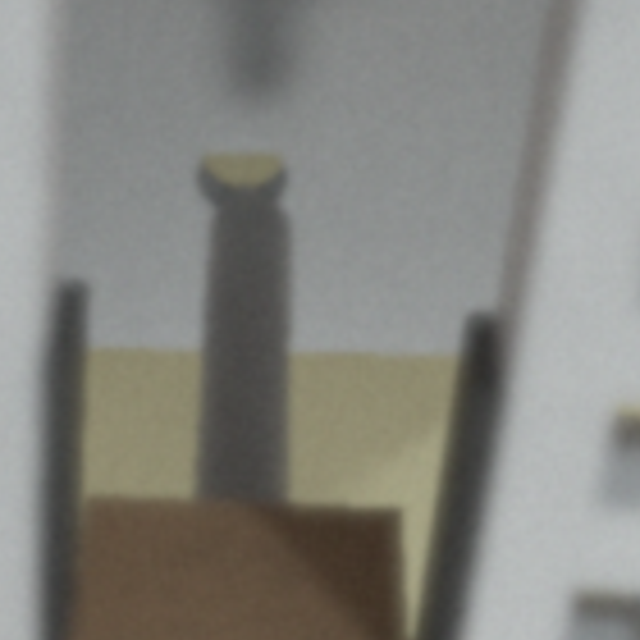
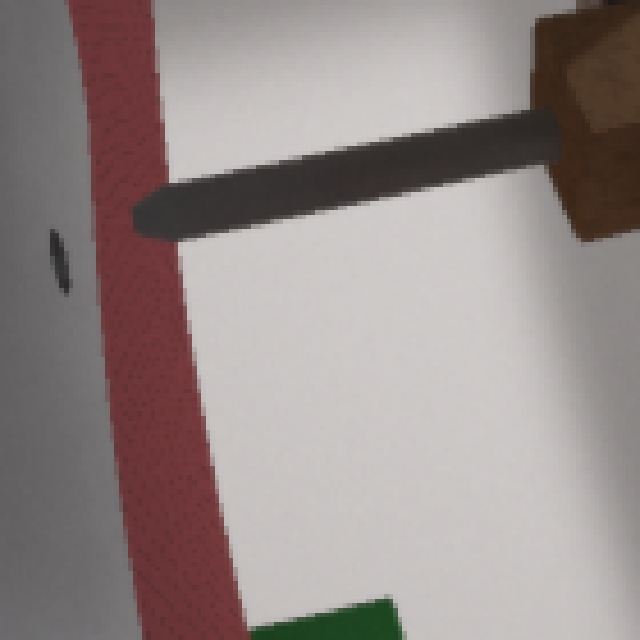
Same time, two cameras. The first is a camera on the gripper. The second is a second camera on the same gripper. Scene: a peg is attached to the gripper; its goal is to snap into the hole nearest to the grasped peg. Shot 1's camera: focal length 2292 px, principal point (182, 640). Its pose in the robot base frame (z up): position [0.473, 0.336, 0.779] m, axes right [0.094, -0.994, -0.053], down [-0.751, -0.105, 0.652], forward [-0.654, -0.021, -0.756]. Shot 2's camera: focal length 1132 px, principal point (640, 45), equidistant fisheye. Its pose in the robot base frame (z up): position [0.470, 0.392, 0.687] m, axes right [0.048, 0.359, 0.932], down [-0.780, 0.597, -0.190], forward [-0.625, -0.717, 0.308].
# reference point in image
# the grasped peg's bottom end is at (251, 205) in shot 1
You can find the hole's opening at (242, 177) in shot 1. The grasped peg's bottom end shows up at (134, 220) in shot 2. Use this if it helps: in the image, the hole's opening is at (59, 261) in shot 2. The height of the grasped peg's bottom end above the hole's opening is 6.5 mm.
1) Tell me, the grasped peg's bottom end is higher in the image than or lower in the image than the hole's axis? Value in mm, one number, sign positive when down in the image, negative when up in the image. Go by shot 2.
-1.8
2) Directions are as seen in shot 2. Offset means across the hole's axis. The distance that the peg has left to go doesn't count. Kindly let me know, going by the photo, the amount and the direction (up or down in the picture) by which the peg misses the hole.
Up, 1.8 mm
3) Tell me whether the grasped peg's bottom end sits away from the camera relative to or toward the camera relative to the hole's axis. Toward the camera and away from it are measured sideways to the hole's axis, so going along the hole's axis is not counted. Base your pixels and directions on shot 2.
toward
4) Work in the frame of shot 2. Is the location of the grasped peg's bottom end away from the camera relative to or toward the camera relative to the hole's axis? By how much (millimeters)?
toward, 1.1 mm
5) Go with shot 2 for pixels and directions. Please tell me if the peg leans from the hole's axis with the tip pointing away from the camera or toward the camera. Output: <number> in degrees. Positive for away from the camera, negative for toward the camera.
-1
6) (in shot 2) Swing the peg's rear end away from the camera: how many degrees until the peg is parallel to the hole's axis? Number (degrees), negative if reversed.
-1
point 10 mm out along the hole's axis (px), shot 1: (235, 274)
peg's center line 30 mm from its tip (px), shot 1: (239, 575)
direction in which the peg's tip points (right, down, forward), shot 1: [0.04, -0.67, 0.74]
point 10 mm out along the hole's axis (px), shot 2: (186, 235)
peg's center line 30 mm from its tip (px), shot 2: (525, 139)
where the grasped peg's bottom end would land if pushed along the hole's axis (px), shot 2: (51, 237)
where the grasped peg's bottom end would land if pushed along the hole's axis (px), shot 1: (254, 145)
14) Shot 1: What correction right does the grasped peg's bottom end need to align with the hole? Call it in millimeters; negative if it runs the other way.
-0.6
